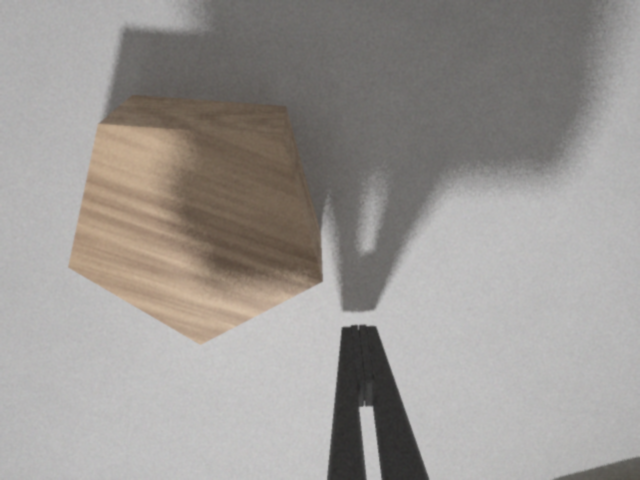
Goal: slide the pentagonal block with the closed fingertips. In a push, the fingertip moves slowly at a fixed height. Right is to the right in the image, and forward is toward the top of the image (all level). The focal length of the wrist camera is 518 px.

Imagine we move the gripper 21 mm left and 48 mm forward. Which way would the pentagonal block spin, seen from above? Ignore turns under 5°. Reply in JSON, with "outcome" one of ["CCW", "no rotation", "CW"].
{"outcome": "CCW"}

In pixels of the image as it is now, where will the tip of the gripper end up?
(276, 177)
